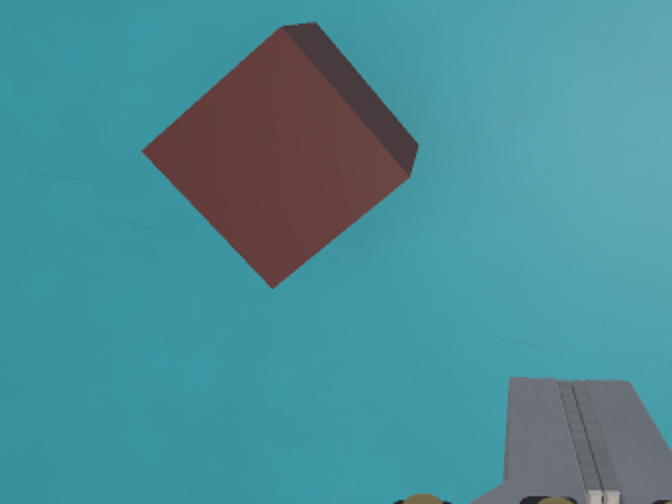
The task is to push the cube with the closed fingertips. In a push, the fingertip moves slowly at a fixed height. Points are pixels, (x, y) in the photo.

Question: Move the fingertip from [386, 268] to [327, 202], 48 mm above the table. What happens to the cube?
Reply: It slides along with almost no turn.
